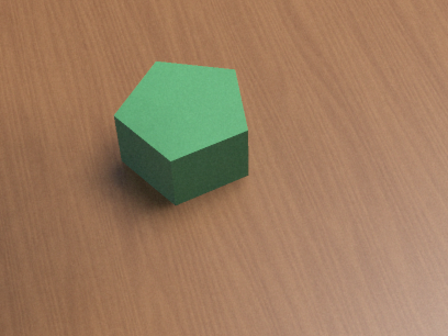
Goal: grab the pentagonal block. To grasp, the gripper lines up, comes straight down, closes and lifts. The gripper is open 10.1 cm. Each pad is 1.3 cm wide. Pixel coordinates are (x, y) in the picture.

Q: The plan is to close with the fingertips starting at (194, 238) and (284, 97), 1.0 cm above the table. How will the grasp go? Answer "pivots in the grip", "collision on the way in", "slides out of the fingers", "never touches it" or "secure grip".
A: slides out of the fingers
